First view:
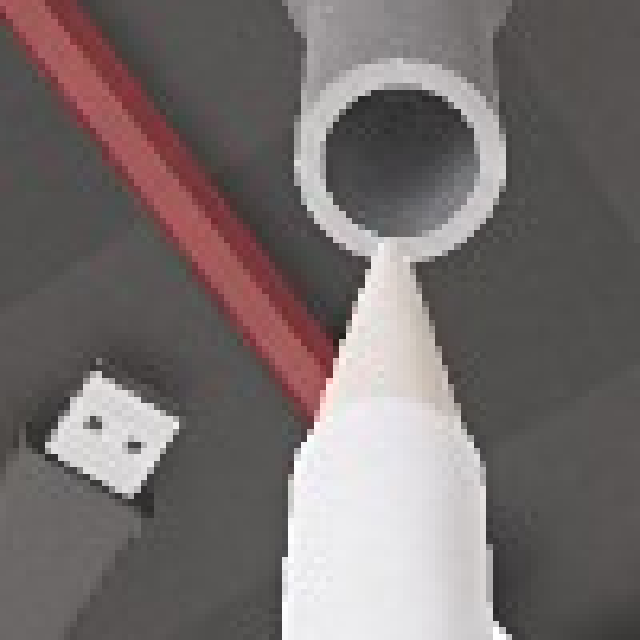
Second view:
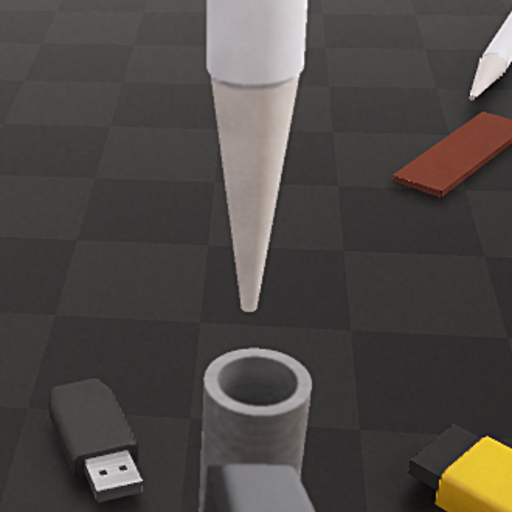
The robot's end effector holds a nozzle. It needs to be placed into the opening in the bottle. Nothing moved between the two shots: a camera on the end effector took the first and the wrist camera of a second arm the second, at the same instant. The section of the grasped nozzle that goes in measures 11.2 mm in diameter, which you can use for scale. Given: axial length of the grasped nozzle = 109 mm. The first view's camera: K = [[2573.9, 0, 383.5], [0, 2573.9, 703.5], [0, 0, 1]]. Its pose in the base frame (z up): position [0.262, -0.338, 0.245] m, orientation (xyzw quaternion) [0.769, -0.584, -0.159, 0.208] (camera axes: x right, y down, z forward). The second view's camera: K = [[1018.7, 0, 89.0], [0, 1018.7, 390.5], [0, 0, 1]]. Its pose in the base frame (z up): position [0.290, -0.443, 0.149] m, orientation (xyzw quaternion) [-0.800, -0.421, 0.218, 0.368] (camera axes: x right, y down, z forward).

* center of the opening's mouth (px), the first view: (400, 162)
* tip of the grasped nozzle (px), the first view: (391, 253)
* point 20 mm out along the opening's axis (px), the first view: (401, 252)
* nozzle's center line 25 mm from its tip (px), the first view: (389, 402)
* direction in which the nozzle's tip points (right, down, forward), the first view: [0.01, -0.55, 0.84]
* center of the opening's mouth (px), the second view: (257, 380)
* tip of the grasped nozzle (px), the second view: (249, 307)
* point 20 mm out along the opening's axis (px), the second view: (266, 271)
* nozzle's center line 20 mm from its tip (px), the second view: (252, 185)
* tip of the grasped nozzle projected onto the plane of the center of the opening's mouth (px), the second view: (244, 370)
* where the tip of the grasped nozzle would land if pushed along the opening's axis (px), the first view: (390, 199)
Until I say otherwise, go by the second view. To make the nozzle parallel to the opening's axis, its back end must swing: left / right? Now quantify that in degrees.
2° right
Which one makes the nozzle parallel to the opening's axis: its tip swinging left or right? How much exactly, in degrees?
2° left
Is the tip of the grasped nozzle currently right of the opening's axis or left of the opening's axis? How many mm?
2 mm left
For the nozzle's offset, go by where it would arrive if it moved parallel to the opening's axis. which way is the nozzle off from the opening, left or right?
left
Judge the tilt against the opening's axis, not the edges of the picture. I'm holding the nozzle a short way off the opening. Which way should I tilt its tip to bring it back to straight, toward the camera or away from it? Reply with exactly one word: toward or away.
away
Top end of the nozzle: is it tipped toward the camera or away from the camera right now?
away
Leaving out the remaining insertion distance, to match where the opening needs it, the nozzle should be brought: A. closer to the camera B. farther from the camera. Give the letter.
A
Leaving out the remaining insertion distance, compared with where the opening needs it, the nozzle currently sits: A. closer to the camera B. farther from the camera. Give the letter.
B
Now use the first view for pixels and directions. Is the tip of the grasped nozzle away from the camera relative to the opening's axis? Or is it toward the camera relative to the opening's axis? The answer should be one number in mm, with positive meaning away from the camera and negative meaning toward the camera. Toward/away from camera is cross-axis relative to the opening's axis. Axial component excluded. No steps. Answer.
3
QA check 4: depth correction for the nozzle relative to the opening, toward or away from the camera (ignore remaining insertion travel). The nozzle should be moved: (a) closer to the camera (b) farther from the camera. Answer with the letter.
a
